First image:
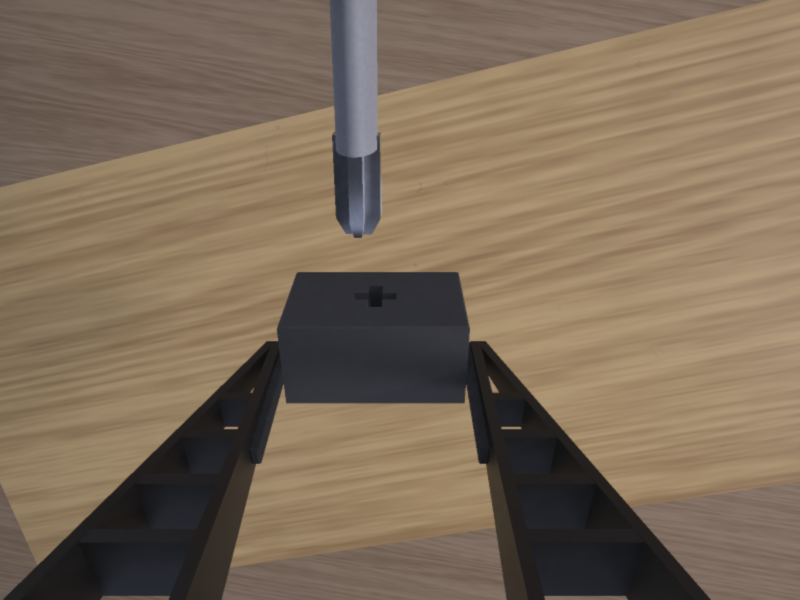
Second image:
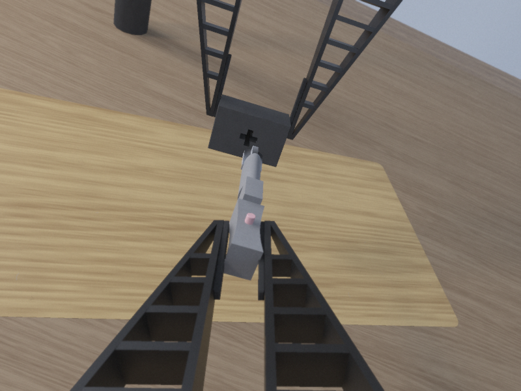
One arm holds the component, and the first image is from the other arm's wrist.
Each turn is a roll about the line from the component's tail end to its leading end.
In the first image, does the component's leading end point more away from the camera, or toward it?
away
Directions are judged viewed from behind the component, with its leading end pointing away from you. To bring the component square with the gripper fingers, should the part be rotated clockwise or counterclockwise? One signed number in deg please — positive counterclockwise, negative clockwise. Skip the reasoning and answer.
18.0
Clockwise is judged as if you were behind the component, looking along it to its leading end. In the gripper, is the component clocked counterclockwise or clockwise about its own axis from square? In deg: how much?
18.0° clockwise
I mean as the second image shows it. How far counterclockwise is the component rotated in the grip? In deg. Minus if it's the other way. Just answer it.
-18.0
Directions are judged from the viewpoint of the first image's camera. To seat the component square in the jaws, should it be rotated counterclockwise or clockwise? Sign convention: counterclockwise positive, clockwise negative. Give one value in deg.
18.0
